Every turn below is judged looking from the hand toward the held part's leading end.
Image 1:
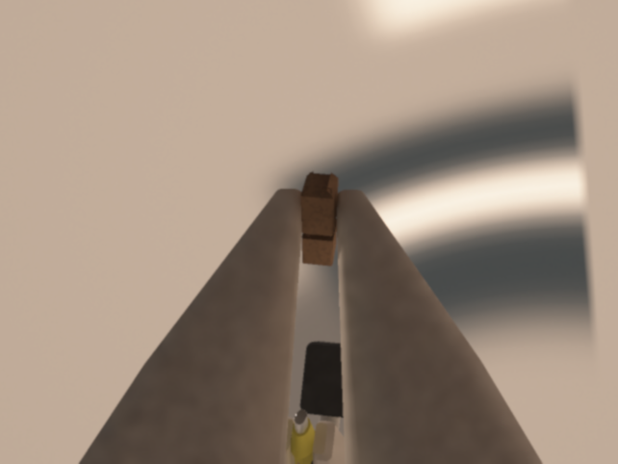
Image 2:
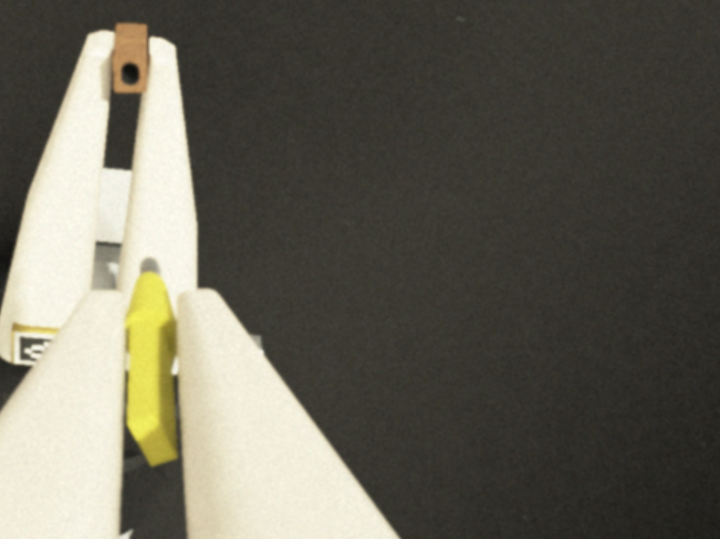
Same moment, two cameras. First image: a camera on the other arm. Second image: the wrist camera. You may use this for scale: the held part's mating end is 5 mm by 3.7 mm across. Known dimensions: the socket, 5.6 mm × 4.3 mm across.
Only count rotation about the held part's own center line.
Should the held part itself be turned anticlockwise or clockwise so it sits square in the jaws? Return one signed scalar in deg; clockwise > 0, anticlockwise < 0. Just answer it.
+22
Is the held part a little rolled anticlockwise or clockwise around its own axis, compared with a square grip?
anticlockwise
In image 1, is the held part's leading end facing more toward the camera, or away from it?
toward
